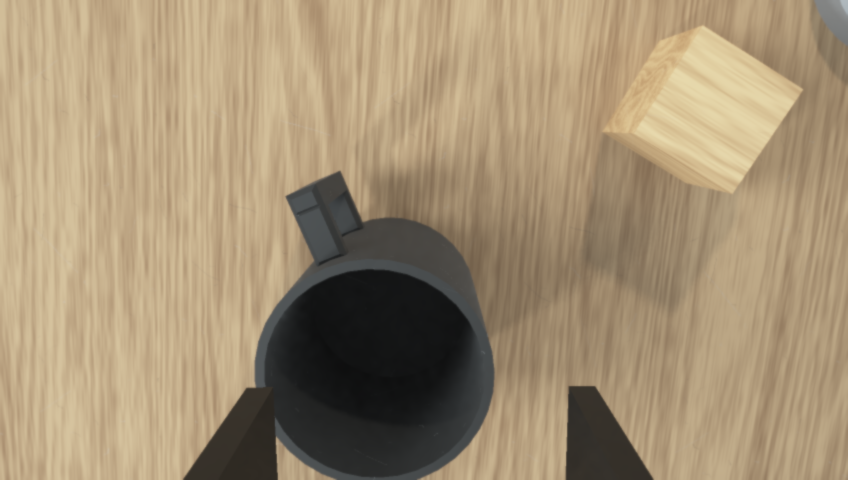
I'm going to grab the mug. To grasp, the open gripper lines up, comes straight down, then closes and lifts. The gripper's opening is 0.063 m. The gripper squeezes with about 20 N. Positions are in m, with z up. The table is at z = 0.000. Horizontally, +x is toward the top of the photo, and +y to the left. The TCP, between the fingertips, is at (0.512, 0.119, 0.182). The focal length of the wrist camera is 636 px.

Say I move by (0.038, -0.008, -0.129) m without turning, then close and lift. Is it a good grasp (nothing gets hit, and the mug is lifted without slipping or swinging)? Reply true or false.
false

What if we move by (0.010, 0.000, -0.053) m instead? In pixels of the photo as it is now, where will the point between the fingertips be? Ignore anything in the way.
(423, 318)
